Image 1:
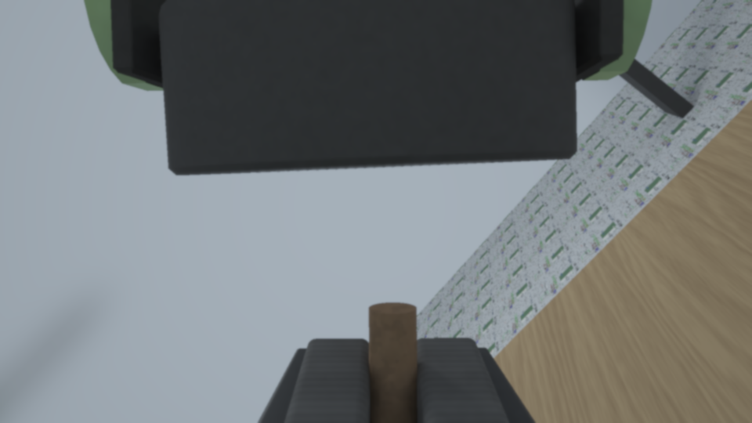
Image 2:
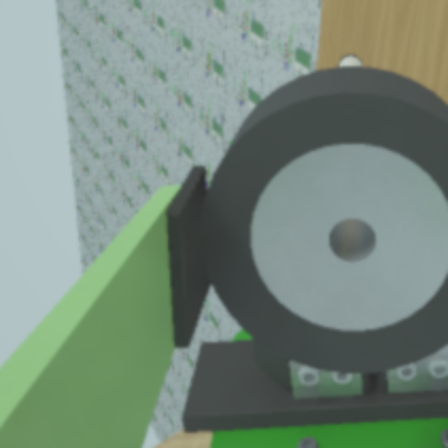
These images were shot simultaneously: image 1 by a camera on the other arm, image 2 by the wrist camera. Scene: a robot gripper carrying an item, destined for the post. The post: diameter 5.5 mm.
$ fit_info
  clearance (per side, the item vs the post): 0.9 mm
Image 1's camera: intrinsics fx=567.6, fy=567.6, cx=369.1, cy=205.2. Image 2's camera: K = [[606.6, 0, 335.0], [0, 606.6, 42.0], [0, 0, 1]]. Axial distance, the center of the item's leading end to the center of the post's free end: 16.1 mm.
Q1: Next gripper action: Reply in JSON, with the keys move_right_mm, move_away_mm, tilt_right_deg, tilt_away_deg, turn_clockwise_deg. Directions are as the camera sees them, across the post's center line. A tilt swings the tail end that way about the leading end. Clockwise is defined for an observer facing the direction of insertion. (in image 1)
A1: {"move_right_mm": 2.2, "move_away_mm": -6.0, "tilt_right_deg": 2, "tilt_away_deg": 0, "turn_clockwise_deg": 0}
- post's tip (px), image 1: [392, 307]
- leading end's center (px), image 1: [372, 167]
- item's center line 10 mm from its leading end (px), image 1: [369, 85]
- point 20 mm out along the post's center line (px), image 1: [391, 132]
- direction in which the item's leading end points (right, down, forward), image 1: [0.04, 1.00, 0.06]
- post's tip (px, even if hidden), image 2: [362, 183]
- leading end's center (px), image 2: [352, 191]
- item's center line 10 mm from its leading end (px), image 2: [352, 217]
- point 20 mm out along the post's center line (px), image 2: [367, 231]
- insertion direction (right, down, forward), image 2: [0.00, -0.19, 0.98]
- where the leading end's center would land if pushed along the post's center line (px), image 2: [350, 157]
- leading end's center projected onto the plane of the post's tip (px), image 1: [373, 296]
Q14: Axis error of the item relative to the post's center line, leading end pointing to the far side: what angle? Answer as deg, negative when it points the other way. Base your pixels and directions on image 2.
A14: 0
